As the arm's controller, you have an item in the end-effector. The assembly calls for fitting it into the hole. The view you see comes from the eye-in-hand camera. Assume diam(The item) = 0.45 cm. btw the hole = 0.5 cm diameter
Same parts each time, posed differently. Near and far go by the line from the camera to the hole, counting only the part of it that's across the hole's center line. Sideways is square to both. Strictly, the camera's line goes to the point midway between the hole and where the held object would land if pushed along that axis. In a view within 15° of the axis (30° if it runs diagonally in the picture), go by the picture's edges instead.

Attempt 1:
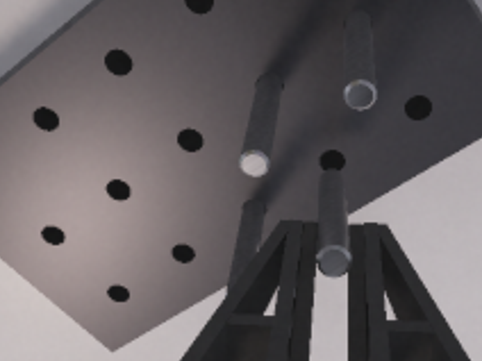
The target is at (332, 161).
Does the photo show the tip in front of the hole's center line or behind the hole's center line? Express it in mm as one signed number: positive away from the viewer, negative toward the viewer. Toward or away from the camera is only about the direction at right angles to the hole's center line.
-1.1
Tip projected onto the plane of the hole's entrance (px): (332, 156)
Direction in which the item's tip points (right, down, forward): [0.03, -0.32, 0.95]

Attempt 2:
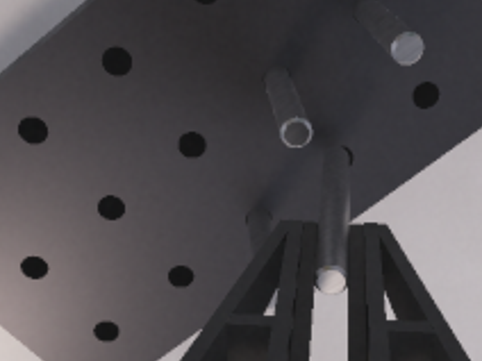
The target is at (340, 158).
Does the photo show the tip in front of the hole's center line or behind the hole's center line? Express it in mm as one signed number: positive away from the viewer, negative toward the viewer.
-2.8
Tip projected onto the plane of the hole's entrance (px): (331, 147)
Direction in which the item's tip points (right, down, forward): [0.05, -0.48, 0.88]

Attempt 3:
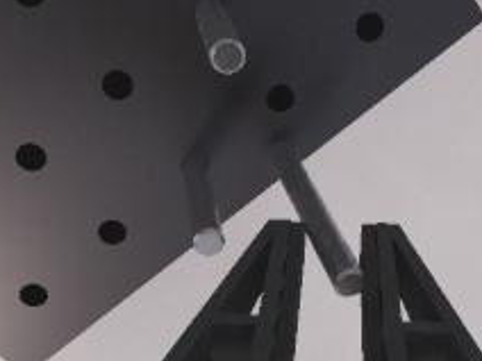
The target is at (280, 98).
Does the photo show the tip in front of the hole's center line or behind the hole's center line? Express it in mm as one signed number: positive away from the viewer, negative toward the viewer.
8.2
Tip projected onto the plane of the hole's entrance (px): (279, 148)
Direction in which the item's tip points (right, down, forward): [-0.24, -0.50, 0.83]

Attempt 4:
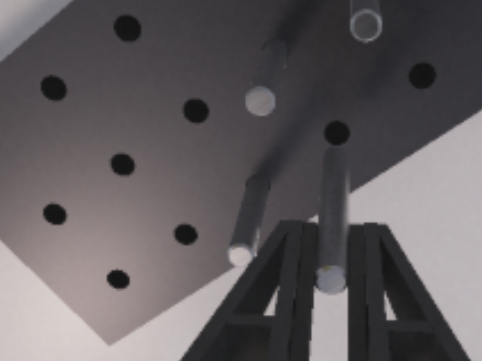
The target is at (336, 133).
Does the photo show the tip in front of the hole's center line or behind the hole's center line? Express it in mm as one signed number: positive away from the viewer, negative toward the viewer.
0.0
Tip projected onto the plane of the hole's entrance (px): (336, 133)
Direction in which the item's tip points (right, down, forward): [0.05, -0.48, 0.88]

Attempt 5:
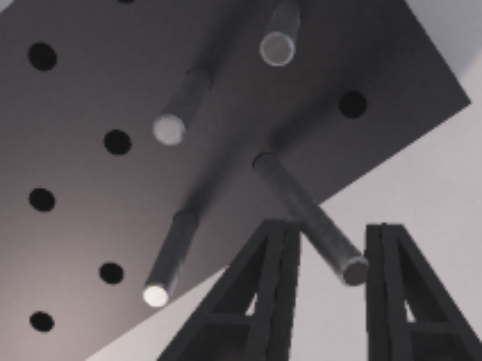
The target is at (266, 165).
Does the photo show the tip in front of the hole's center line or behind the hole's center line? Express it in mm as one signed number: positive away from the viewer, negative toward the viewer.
-1.5
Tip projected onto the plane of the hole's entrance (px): (267, 157)
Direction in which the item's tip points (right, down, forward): [-0.32, -0.42, 0.85]
